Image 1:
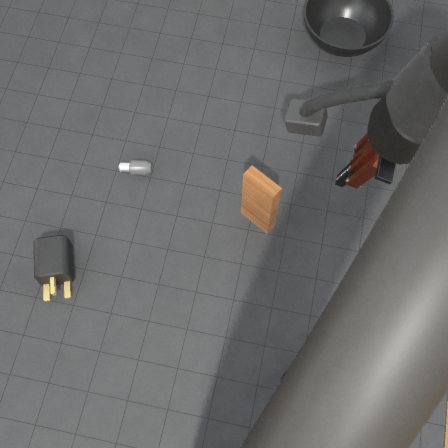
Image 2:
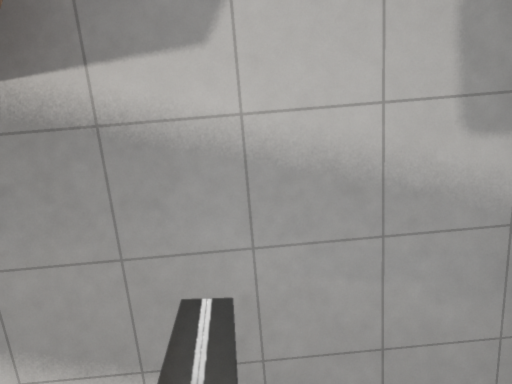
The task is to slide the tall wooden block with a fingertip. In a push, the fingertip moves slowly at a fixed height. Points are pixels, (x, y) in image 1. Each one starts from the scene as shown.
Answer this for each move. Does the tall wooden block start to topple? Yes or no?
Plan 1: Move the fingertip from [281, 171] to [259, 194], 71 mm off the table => Yes
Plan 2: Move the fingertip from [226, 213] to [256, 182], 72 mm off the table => Yes
